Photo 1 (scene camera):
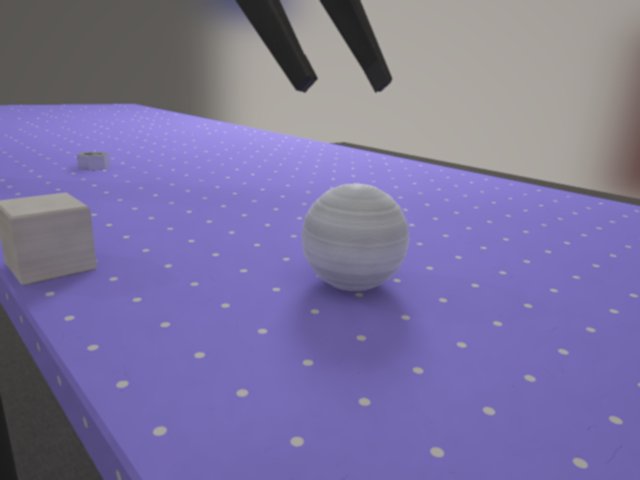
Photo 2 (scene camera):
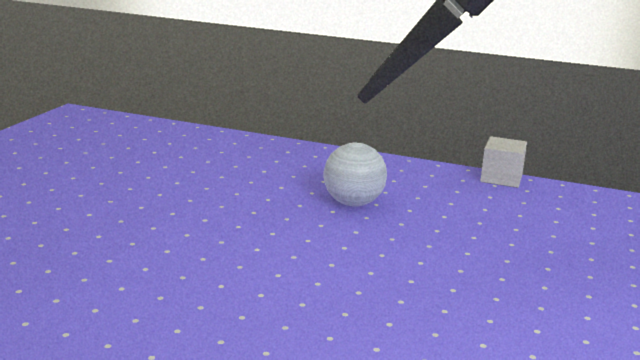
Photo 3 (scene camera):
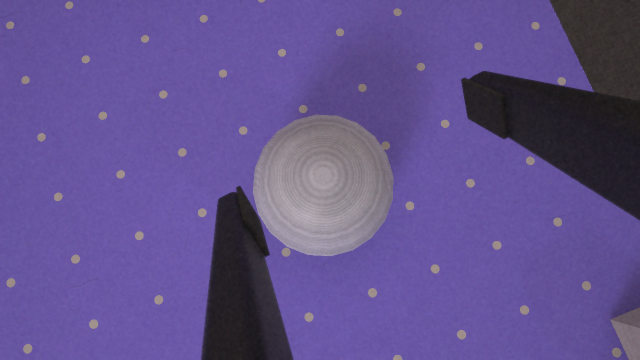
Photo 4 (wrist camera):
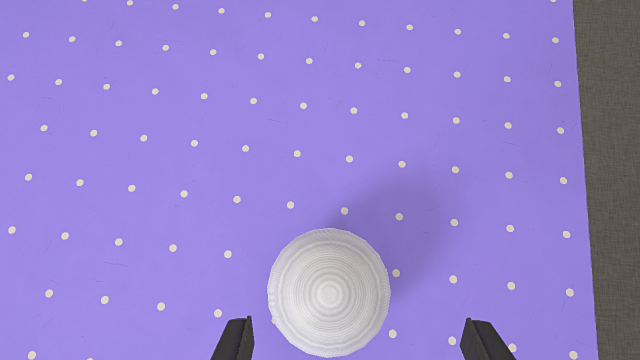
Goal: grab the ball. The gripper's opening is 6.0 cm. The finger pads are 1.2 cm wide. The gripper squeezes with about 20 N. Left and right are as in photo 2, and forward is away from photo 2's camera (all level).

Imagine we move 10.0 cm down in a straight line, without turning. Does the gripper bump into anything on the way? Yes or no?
Yes
